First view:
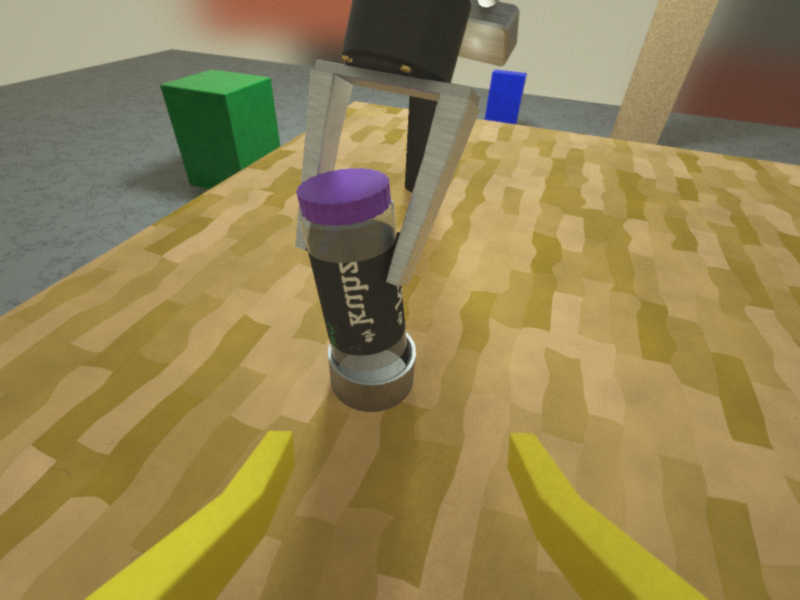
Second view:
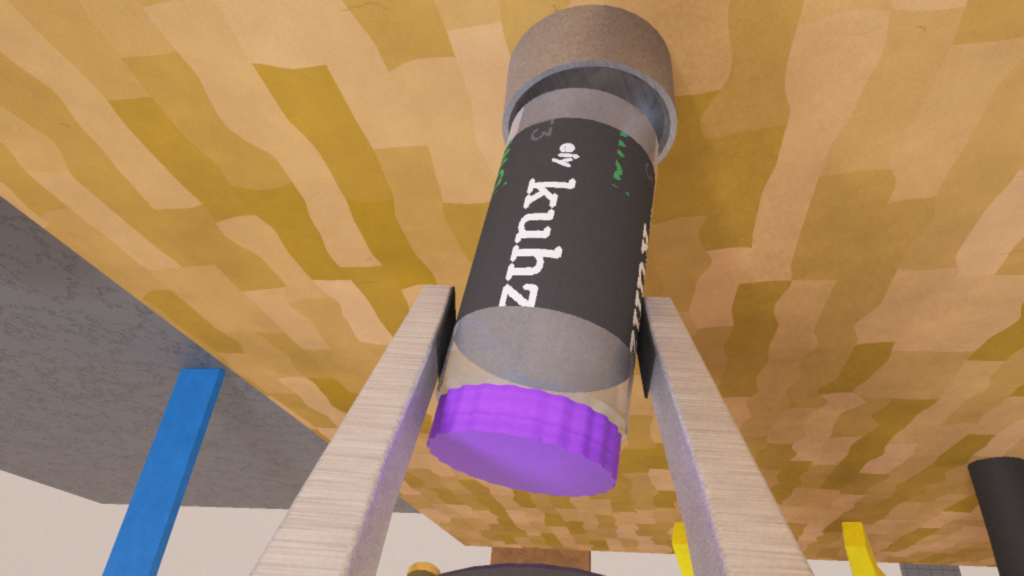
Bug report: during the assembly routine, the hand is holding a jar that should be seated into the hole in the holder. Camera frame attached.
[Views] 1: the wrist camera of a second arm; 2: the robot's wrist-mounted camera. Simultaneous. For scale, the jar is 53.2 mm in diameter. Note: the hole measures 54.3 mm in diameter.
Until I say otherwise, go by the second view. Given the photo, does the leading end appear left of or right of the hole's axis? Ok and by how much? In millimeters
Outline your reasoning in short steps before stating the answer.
Leading end at [583, 143], hole at [588, 133]
Gap along the axis ≈ 4.6 mm
Pushed straight in, it lands at [583, 134]
Its miss has a component of 4.6 px left
Scale that way ≈ 2.77 px/mm
Offset = 4.6 / 2.77 = 1.7 mm
Answer: left, 1.7 mm
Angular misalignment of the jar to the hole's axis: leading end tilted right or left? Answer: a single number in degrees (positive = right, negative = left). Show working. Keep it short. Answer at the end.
Leading end at [583, 143]
50 mm back along its center line: [561, 255]
If it were straight, that would be at [582, 257]
The difference has a component of 20.8 px left
At about 3.15 px/mm, that's 20.8 / 3.15 = 6.6 mm
Its tail end leans asin(6.6 / 50) = 8° that way, so its leading end points right
Answer: +8
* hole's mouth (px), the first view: [372, 350]
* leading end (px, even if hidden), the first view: [369, 345]
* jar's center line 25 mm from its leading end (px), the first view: [365, 318]
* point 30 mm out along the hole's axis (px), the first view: [371, 319]
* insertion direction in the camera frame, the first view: [-0.04, 0.77, 0.64]
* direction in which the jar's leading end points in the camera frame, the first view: [0.08, 0.80, 0.59]
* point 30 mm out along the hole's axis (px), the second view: [587, 196]
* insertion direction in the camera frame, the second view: [0.07, -0.85, 0.53]
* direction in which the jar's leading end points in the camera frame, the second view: [0.20, -0.84, 0.51]
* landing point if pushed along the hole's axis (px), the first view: [369, 350]
